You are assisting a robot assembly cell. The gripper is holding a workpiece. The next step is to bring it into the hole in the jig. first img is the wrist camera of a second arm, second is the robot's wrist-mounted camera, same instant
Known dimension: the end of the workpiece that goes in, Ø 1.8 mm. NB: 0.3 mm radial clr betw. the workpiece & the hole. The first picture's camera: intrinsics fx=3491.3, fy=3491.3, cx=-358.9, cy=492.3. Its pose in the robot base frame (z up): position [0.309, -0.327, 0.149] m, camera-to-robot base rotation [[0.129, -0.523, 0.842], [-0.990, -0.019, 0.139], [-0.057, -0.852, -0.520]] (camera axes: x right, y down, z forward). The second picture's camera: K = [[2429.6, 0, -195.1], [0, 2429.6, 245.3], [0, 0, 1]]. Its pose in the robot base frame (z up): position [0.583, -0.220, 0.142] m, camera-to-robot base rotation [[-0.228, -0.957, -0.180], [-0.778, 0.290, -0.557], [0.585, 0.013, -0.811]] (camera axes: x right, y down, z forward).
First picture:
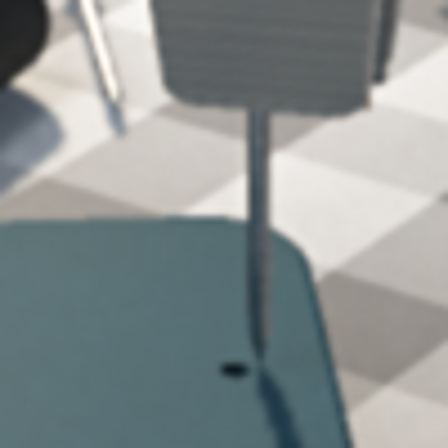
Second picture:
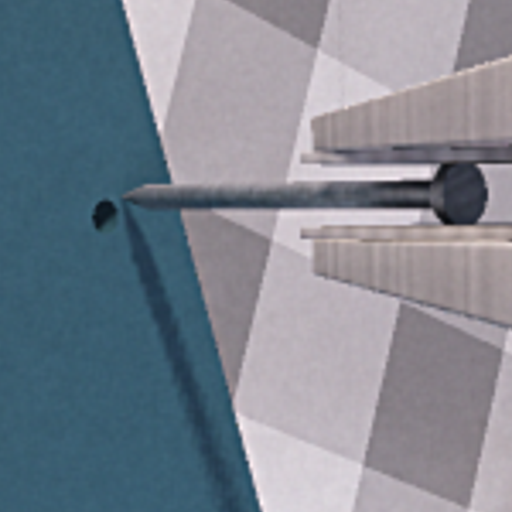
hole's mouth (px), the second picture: (105, 217)
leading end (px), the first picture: (259, 362)
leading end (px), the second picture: (123, 197)
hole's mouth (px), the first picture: (235, 369)
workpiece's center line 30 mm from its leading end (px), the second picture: (444, 194)
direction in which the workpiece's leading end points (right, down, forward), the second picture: [-0.55, -0.01, 0.83]
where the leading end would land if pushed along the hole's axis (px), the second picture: (121, 197)
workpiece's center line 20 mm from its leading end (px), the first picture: (259, 128)
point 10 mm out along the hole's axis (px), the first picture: (239, 255)
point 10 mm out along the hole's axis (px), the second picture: (205, 217)
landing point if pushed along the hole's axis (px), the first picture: (259, 364)
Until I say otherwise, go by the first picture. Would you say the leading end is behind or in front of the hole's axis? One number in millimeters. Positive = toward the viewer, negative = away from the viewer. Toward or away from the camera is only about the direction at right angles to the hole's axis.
-1.0
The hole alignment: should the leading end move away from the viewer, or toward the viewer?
toward
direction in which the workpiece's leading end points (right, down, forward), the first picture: [0.09, 0.86, 0.50]
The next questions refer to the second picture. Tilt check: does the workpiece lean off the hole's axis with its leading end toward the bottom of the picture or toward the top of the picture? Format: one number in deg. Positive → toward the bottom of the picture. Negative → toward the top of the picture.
+0.1
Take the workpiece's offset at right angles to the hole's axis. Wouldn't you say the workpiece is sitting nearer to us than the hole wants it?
No
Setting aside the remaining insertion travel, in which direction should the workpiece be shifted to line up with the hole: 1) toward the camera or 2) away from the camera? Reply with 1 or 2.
1
